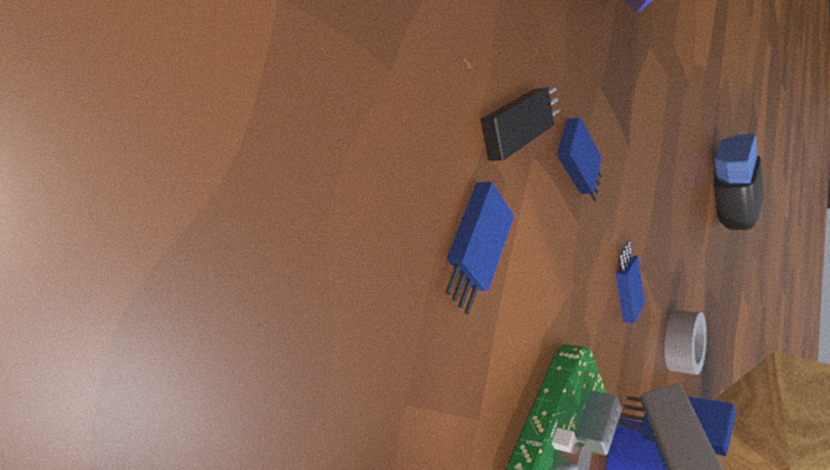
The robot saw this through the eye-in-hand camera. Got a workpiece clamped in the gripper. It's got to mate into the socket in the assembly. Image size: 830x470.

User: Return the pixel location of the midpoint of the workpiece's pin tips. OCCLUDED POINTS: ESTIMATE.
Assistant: (622, 410)
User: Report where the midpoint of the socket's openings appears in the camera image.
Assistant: (612, 425)
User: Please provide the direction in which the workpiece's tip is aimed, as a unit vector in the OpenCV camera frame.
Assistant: [-0.75, 0.02, 0.66]
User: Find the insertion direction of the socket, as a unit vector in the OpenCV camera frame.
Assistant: [-0.80, -0.03, 0.60]
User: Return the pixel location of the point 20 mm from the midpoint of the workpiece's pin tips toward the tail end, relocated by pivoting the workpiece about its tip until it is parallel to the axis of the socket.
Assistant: (713, 429)
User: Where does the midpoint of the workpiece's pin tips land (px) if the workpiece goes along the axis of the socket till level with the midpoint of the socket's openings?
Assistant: (617, 409)
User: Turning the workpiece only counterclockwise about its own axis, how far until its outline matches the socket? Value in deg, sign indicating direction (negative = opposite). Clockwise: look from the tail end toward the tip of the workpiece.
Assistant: +1
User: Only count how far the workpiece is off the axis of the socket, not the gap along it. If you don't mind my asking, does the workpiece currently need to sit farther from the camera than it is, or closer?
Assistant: closer
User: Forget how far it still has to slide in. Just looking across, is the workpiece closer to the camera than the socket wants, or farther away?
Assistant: farther away
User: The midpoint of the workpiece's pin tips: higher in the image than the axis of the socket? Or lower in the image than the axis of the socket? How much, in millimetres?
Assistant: higher, 3.7 mm
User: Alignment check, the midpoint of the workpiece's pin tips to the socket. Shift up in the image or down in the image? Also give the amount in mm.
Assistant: down, 3.7 mm
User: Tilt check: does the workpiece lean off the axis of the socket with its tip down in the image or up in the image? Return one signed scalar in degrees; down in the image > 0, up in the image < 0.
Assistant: +1
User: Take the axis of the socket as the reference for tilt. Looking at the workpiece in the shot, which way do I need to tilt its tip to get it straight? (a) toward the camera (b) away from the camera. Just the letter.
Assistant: a
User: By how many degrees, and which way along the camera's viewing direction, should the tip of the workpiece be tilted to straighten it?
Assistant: 5° toward the camera
